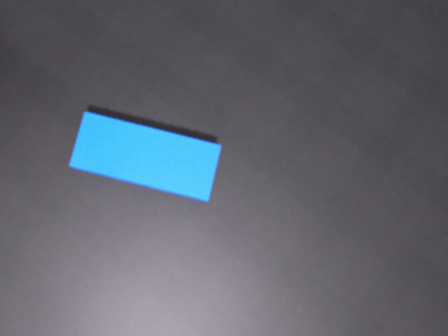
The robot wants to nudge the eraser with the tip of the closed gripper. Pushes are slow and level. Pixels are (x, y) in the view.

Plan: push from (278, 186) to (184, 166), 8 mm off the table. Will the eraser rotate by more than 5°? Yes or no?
No
